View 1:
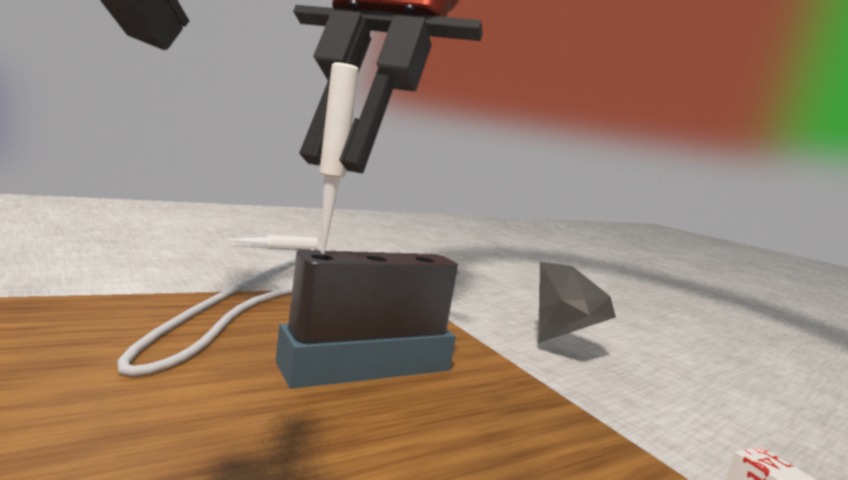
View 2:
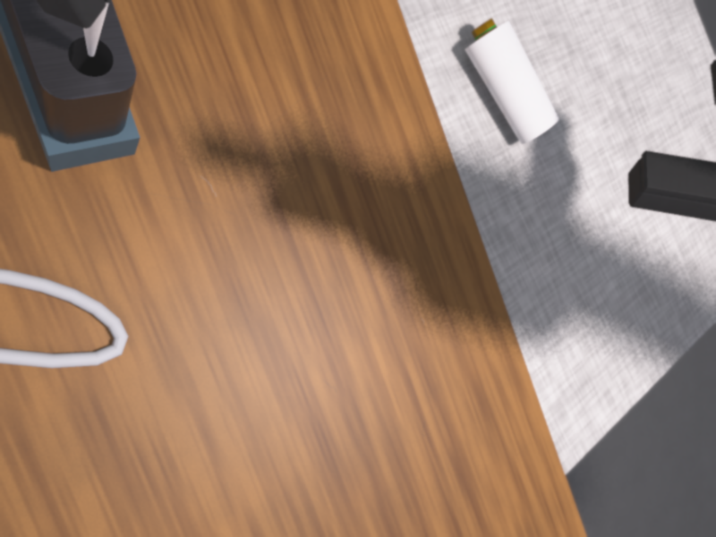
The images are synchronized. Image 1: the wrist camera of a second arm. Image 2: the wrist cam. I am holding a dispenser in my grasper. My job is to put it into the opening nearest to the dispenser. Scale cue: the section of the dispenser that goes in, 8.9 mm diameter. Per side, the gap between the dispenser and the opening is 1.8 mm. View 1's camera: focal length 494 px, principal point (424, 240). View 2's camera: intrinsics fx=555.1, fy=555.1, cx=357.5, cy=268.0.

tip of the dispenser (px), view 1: (322, 253)
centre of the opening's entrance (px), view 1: (322, 257)
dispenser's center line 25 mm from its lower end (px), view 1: (328, 208)
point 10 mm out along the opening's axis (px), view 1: (324, 239)
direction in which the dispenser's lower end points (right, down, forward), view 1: [-0.16, 0.97, 0.18]
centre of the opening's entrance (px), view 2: (91, 56)
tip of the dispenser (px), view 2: (91, 53)
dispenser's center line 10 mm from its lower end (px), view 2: (91, 38)
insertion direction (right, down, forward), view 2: [-0.45, 0.09, 0.89]
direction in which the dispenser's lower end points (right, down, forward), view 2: [-0.45, 0.09, 0.89]
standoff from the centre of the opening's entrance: 2.3 mm
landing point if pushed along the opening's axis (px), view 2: (91, 56)
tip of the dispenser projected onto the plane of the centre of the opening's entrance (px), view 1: (322, 257)
